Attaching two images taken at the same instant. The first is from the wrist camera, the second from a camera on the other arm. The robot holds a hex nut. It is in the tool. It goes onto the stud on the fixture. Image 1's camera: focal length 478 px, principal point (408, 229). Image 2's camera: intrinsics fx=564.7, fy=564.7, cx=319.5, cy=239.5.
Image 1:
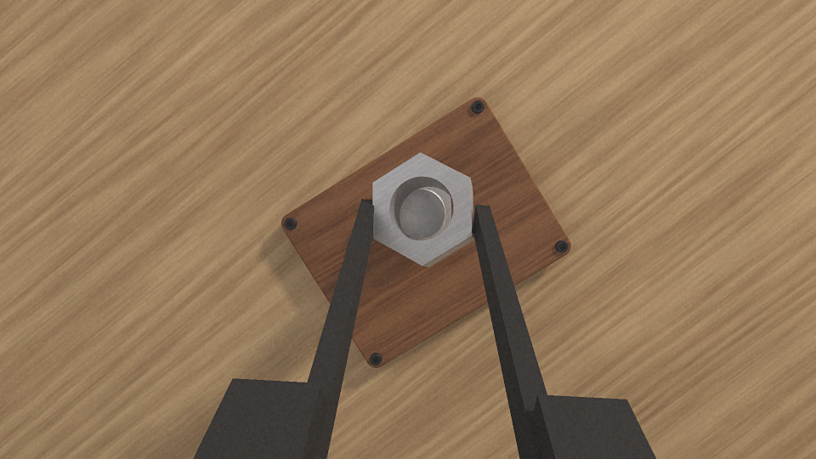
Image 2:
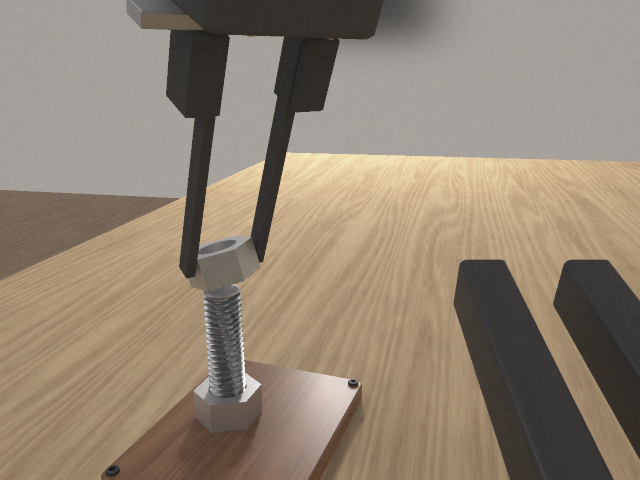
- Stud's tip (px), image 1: (420, 213)
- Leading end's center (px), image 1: (428, 215)
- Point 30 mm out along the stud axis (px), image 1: (421, 216)
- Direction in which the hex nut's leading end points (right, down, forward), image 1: [0.18, 0.11, 0.98]
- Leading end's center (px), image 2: (226, 277)
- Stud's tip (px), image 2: (221, 288)
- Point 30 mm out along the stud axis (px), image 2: (218, 233)
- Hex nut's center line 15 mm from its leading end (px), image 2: (217, 250)
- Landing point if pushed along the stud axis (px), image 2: (226, 287)
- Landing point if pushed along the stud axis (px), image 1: (427, 215)

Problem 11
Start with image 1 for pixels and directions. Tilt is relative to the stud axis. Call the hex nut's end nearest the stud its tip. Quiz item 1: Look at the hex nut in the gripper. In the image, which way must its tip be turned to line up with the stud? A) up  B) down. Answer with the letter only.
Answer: A

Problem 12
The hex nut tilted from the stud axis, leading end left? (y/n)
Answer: No

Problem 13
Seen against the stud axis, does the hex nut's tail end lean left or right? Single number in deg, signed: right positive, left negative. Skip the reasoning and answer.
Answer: -10

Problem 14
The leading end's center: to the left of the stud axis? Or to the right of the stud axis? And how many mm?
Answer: Right, 3 mm

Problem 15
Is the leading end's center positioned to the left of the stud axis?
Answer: No

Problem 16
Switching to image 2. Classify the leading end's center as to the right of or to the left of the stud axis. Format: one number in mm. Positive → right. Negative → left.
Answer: 3

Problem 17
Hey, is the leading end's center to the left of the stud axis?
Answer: No
